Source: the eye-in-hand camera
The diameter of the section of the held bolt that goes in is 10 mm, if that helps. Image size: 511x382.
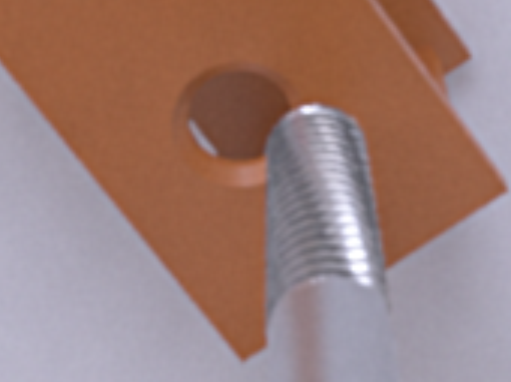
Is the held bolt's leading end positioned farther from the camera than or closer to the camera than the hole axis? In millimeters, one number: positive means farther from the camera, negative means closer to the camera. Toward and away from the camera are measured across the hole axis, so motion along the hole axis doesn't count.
-1.7

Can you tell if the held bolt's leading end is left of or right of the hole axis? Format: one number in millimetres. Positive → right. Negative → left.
+7.7

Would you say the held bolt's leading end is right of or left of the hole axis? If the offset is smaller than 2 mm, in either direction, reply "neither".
Right

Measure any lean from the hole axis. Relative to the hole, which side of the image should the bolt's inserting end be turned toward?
Right

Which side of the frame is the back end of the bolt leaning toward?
Right
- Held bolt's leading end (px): [316, 149]
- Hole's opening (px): [239, 124]
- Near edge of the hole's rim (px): [241, 75]
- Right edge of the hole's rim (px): [292, 126]
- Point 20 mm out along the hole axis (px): [228, 234]
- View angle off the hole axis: 28°
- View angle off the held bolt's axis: 30°
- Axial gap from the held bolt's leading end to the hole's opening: 7.9 mm
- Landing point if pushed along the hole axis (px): [315, 111]
